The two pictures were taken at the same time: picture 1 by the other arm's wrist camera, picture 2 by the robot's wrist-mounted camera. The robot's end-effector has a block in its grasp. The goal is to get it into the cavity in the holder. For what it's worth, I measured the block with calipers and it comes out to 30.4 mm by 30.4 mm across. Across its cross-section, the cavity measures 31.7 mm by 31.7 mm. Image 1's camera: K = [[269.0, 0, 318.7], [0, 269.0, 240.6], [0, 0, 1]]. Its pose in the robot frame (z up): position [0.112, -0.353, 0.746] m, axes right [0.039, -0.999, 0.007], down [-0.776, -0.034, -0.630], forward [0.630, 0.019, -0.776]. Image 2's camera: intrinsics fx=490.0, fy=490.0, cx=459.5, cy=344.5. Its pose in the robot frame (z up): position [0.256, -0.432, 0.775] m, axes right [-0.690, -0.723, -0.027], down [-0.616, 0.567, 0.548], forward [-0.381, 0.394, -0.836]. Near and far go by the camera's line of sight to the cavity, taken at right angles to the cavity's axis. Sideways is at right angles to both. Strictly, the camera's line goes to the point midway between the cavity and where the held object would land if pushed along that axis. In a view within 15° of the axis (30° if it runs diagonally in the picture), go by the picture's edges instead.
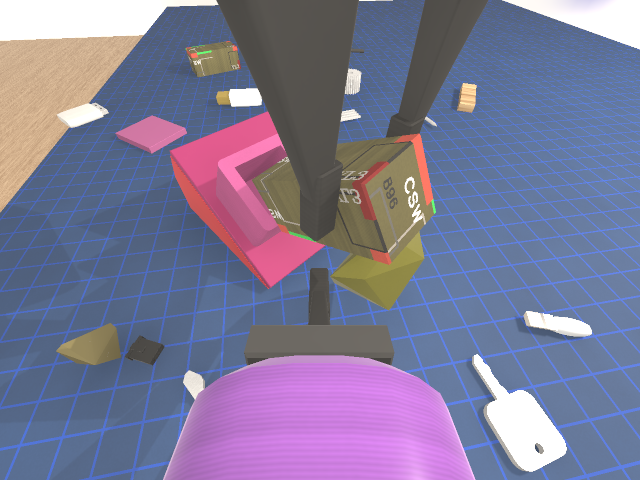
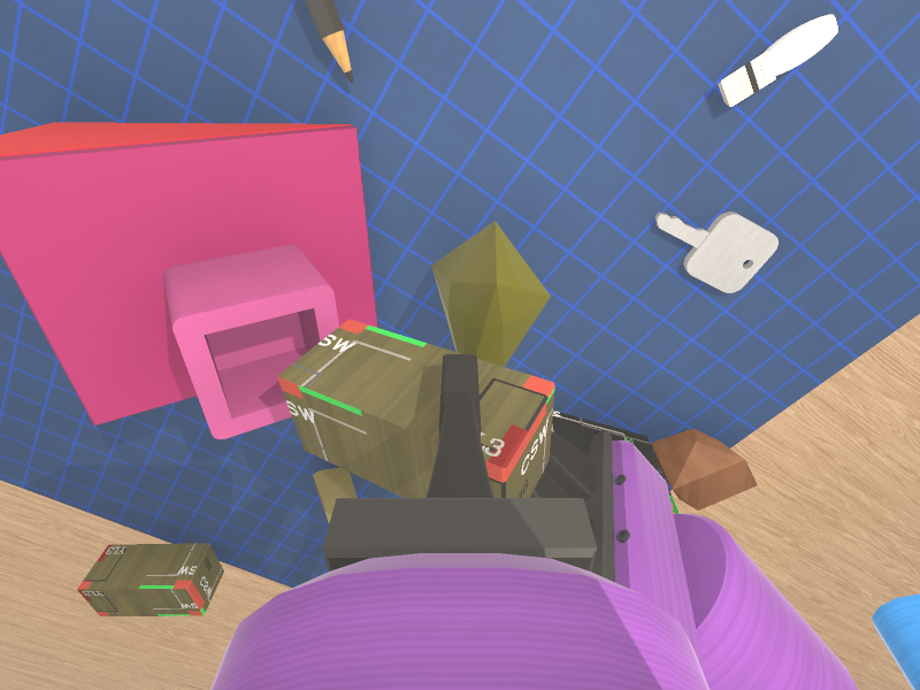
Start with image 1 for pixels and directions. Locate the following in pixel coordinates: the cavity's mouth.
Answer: [275, 178]
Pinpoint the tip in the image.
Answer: [289, 190]
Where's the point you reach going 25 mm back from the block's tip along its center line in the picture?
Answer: [319, 193]
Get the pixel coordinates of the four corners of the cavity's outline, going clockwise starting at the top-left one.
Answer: [234, 167], [280, 145], [312, 189], [269, 215]
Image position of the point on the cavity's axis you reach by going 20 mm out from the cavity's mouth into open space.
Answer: [284, 160]
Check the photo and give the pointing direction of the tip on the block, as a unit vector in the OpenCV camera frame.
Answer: [-0.63, -0.19, 0.76]
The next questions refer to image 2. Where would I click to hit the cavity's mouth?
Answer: [272, 364]
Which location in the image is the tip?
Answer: [325, 383]
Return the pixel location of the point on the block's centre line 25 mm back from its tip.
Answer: [389, 408]
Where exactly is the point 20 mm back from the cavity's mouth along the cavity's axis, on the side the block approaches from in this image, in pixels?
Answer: [288, 399]
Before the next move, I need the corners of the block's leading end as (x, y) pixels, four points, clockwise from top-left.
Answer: [277, 375], [346, 321], [362, 389], [303, 446]
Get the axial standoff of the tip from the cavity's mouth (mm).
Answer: 12.8
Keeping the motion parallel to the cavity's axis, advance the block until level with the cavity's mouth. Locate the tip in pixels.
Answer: [313, 363]
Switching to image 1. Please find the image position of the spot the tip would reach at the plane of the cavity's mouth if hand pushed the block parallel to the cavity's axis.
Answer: [282, 200]
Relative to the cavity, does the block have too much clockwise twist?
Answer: No.
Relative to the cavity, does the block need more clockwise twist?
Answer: Yes.
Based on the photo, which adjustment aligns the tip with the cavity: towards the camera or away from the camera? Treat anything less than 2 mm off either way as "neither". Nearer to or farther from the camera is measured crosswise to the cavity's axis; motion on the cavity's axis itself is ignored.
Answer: Away
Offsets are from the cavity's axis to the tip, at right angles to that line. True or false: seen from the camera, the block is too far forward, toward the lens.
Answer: True
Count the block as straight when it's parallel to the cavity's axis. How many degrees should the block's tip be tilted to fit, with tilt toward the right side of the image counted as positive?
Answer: 27°
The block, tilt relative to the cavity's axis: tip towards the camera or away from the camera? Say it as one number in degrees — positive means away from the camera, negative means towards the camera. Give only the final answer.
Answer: +13
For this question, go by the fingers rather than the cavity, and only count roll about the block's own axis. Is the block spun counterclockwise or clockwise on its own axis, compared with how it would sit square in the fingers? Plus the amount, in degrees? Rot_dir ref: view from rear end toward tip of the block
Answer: 7 deg counterclockwise
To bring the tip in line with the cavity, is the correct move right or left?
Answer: Left
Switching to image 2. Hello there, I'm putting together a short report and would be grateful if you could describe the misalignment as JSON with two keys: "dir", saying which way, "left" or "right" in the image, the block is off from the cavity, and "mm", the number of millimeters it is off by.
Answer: {"dir": "right", "mm": 11.3}
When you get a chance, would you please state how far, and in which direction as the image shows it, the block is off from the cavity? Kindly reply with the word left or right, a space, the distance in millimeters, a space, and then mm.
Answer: right 11.3 mm
